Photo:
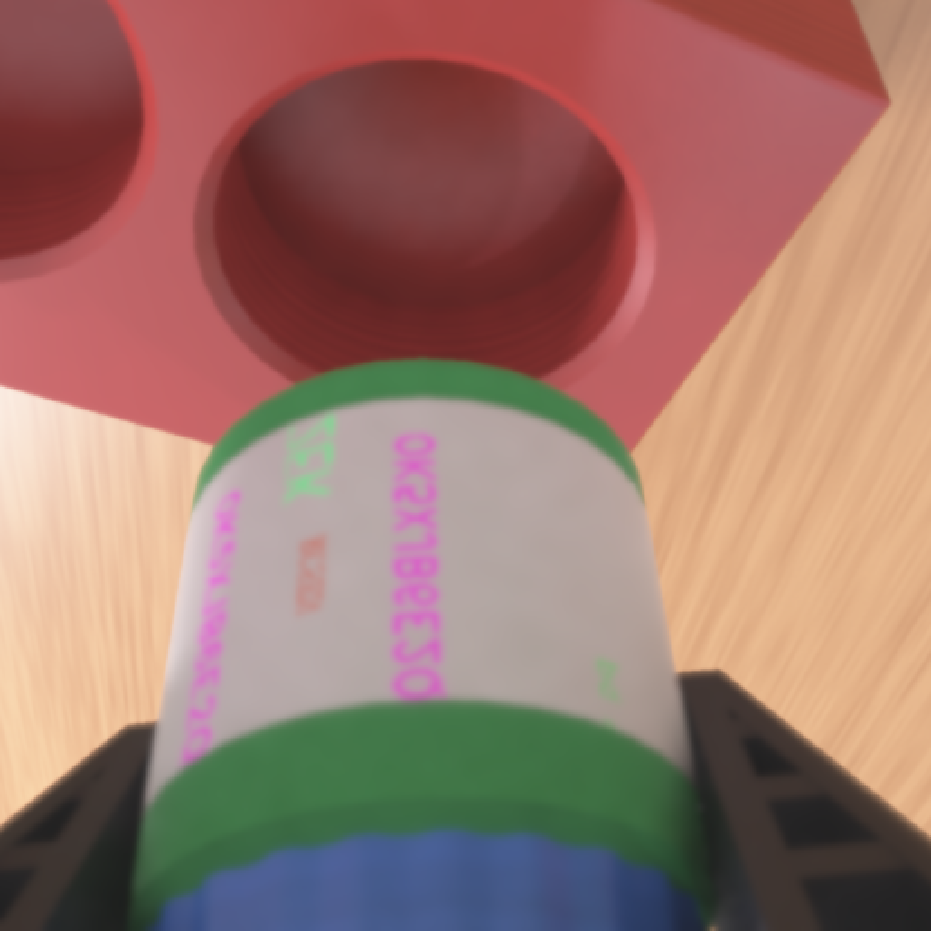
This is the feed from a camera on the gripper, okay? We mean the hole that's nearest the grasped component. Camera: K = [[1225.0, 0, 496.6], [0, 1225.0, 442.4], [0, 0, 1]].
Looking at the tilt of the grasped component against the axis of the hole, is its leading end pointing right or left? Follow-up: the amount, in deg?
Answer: left, 4°
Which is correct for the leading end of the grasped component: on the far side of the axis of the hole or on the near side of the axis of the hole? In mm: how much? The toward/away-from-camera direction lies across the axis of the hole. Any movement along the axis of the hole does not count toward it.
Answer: far side, 14.3 mm
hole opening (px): x=425, y=261
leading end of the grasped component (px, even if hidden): x=420, y=510
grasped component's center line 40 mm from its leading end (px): x=425, y=837
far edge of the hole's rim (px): x=414, y=410
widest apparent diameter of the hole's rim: 430 px
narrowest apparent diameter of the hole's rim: 339 px
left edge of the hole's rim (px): x=210, y=242
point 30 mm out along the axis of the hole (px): x=410, y=438
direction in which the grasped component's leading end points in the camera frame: [-0.05, -0.72, 0.69]
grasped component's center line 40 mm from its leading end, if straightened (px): x=397, y=839
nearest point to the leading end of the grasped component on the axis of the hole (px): x=411, y=424
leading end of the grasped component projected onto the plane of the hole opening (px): x=432, y=348
